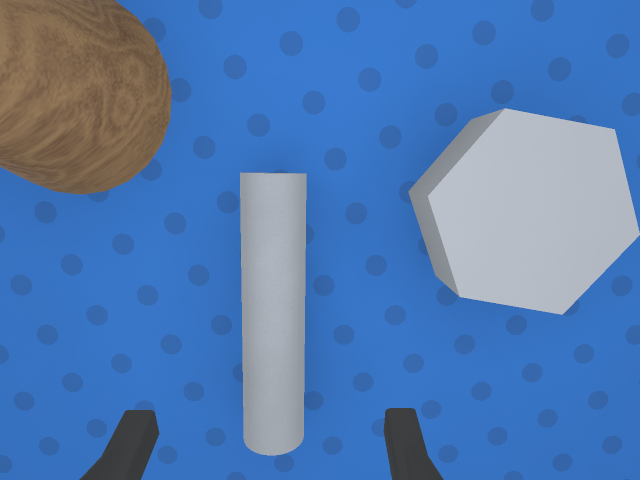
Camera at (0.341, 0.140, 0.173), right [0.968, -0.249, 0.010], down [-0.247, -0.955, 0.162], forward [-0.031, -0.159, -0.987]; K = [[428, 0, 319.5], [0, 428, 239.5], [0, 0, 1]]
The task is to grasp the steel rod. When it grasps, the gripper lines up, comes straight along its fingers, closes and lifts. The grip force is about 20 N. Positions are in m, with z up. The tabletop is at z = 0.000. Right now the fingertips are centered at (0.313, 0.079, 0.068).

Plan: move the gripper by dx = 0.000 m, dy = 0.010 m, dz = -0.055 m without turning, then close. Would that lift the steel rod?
Yes
